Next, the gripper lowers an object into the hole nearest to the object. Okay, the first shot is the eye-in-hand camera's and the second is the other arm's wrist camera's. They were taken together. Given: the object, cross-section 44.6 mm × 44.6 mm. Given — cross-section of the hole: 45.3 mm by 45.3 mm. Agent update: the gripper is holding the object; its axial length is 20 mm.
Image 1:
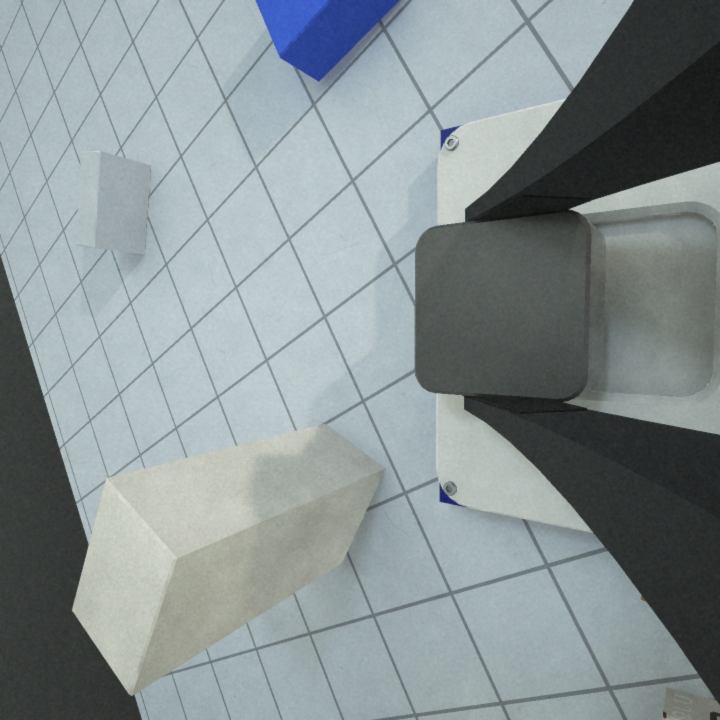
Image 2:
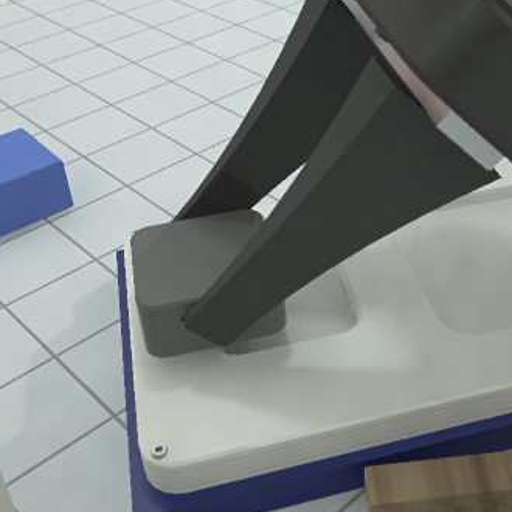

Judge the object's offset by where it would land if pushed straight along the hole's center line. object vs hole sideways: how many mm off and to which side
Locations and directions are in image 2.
23 mm, left

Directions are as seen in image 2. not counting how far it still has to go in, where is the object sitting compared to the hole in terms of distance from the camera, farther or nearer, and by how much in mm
nearer, 3 mm

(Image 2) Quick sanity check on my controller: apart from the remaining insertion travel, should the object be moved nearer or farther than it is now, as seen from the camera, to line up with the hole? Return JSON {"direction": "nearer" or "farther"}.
{"direction": "farther"}

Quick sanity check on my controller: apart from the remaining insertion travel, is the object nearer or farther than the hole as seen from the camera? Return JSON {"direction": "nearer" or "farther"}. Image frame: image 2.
{"direction": "nearer"}
